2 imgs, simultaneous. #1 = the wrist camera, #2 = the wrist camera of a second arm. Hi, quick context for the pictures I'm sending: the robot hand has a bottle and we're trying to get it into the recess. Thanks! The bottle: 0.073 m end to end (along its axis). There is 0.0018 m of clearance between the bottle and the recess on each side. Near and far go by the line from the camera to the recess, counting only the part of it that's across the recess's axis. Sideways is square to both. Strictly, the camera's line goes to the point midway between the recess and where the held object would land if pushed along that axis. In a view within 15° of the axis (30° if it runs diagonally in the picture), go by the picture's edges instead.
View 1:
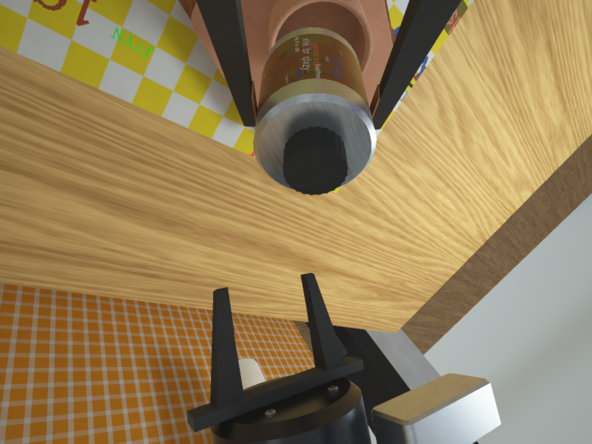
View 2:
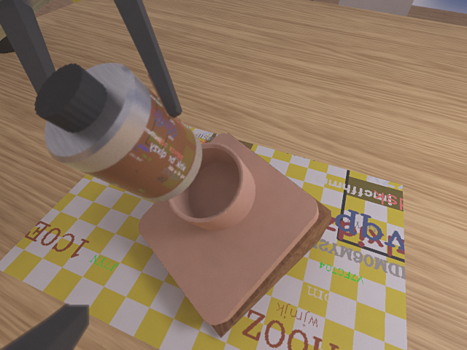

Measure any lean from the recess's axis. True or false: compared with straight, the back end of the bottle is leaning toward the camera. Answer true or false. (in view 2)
false
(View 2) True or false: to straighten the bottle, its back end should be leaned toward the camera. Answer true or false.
true
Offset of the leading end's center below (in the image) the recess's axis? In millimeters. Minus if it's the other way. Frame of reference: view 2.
4.7
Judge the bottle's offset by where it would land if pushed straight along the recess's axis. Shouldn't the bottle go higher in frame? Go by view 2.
Yes
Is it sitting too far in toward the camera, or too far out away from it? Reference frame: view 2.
Too far out away from it
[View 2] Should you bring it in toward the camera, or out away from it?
In toward the camera
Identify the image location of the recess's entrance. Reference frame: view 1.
(320, 54)
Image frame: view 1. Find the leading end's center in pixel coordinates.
(310, 77)
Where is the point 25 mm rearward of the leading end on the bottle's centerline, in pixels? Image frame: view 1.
(312, 103)
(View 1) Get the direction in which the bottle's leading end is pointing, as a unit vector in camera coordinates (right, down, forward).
[0.00, -0.77, 0.63]
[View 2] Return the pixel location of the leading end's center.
(167, 163)
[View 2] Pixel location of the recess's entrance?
(202, 180)
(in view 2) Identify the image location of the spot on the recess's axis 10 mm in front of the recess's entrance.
(196, 175)
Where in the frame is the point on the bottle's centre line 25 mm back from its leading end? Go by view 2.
(140, 145)
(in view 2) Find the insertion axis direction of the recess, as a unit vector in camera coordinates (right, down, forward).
[0.33, 0.35, 0.88]
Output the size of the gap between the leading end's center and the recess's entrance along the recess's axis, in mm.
32.4
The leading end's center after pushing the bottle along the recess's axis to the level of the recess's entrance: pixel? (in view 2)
(192, 180)
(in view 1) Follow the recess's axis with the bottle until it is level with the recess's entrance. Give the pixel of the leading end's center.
(307, 47)
